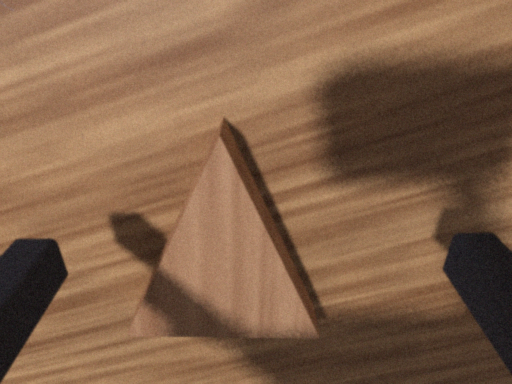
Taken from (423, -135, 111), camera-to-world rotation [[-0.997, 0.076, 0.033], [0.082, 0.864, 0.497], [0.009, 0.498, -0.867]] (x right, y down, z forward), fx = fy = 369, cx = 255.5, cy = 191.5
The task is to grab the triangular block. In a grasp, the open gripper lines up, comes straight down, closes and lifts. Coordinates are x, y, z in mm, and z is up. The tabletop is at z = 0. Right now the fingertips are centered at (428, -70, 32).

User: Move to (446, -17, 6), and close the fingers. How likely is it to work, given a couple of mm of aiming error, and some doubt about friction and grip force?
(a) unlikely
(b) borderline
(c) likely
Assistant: b

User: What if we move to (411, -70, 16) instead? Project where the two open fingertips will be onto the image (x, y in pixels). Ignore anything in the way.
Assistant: (140, 219) and (478, 215)

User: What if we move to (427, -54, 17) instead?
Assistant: (103, 265) and (420, 261)

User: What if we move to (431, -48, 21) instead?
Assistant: (93, 287) and (409, 283)
